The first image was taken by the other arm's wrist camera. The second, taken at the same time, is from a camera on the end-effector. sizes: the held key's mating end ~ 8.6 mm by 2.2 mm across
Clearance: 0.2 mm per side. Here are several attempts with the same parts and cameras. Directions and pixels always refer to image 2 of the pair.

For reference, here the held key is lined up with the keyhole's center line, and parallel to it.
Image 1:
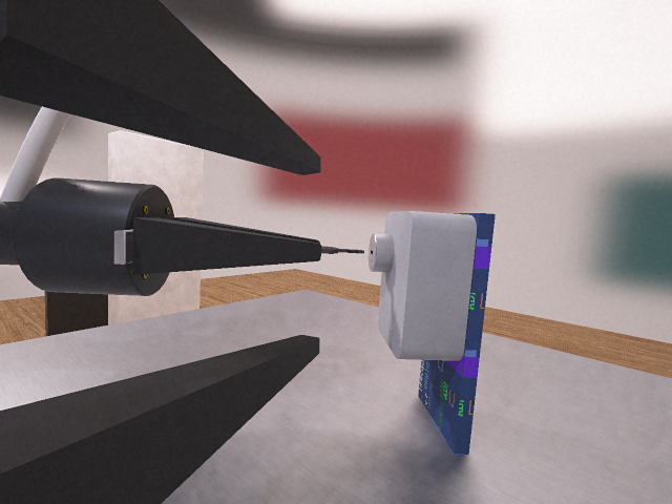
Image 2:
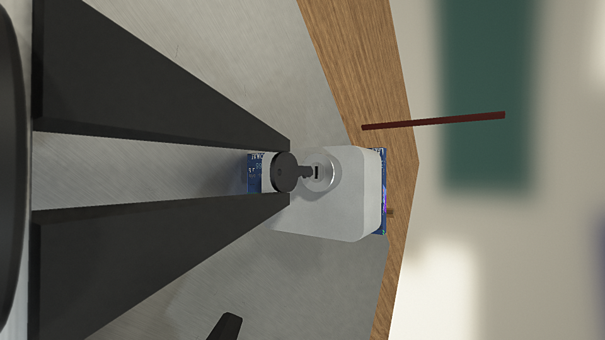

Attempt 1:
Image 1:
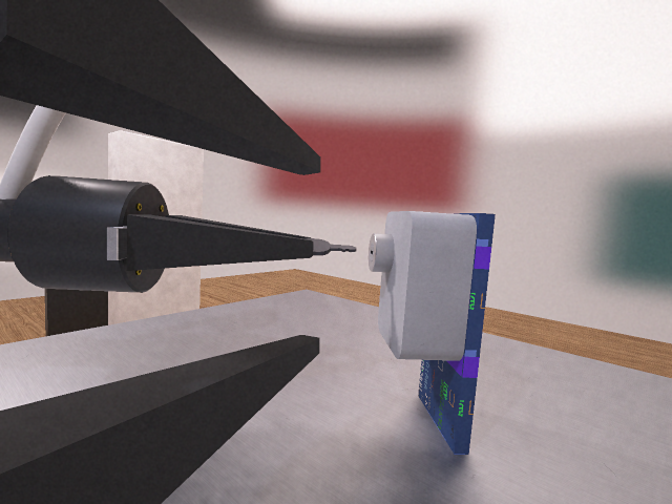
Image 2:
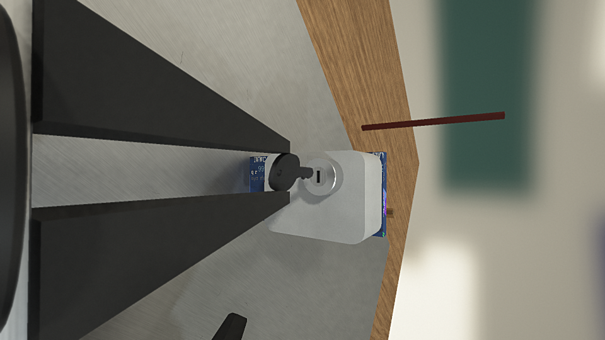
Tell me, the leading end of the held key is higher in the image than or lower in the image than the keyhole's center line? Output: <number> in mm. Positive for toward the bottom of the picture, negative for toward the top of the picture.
-2.0
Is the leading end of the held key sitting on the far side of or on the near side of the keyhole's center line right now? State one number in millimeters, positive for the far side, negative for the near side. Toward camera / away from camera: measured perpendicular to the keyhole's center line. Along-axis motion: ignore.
-1.3
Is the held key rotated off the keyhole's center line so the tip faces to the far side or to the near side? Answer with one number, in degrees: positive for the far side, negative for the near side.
0
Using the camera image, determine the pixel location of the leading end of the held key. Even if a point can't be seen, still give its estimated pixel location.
(311, 173)
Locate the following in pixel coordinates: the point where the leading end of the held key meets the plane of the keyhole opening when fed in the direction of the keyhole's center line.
(319, 173)
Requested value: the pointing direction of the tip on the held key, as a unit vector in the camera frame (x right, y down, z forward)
[0.54, 0.04, 0.84]

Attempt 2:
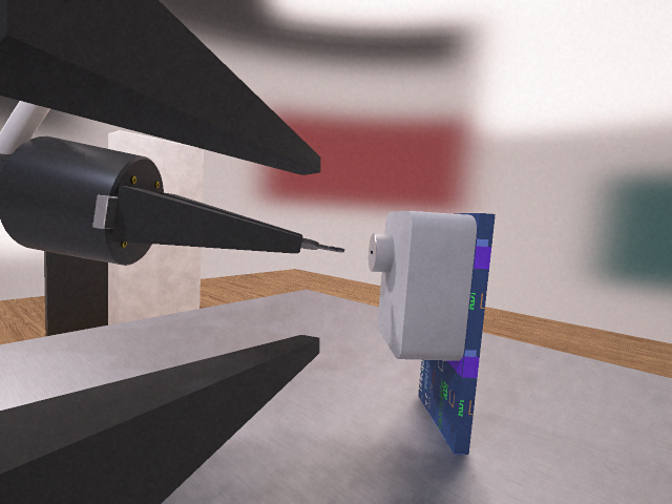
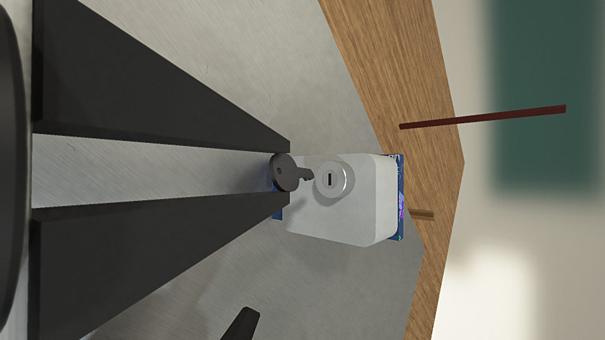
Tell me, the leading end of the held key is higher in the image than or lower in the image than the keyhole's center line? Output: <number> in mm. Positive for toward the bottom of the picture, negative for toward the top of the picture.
-2.7
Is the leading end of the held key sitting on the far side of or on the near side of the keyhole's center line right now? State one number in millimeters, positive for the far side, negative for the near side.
0.1
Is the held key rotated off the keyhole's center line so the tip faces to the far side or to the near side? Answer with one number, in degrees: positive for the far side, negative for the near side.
7
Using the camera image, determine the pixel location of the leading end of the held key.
(312, 175)
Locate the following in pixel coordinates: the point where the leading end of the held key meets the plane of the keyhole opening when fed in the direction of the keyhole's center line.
(329, 175)
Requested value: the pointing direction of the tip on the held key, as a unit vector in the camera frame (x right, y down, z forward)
[0.57, 0.08, 0.82]
